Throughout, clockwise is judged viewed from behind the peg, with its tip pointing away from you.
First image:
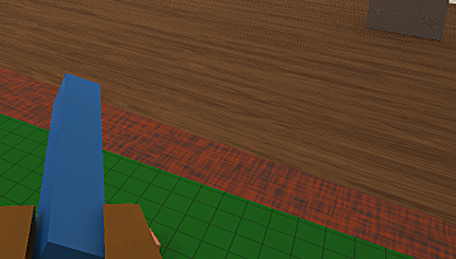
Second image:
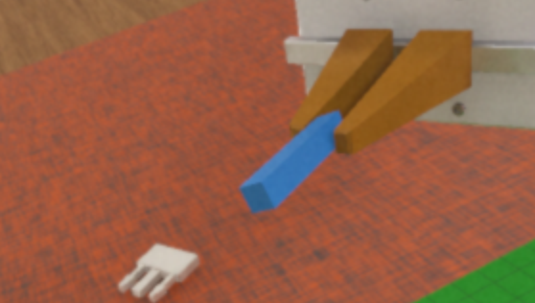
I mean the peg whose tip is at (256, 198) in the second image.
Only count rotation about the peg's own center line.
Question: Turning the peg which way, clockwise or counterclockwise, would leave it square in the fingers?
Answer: counterclockwise

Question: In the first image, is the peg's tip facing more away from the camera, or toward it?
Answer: away
